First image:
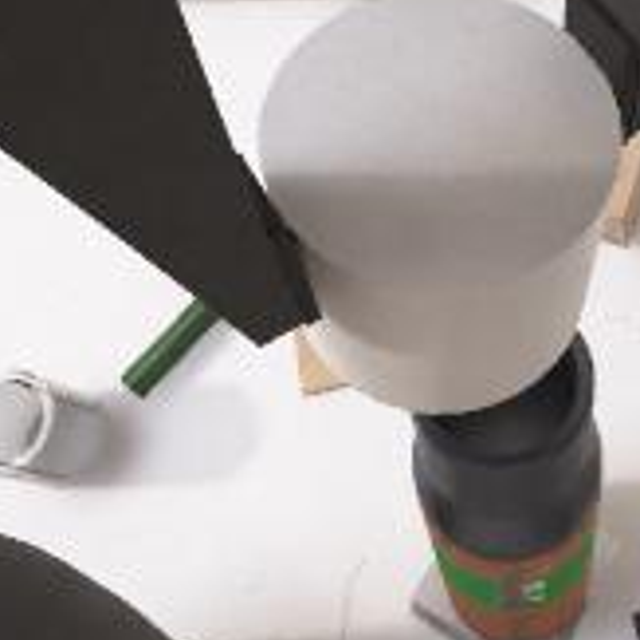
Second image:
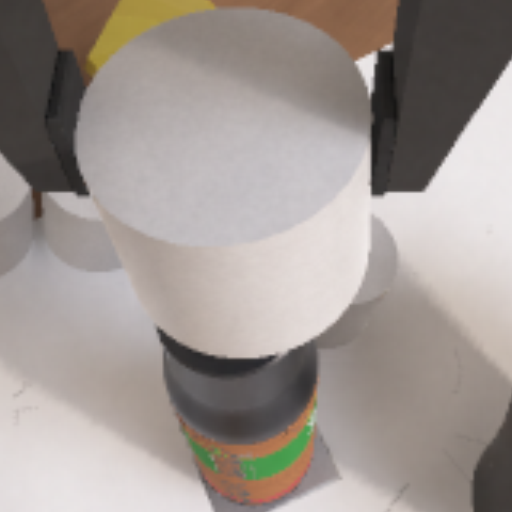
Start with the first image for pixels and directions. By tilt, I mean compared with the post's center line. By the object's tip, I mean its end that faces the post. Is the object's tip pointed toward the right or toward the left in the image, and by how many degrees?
Toward the left, 4°
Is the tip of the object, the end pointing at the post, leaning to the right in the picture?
No
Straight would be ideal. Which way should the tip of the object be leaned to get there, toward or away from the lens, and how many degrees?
Toward the lens, 2°
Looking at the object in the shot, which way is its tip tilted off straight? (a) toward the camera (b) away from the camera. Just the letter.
b
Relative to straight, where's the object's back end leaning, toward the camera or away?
It's leaning toward the camera.
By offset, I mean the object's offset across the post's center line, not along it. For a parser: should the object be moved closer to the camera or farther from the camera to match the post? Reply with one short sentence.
It should be moved closer to the camera.
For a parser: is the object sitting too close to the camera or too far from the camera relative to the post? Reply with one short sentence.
It is too far from the camera.
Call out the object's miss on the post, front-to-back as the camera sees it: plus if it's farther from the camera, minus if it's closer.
+0.9 mm
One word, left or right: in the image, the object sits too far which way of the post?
left
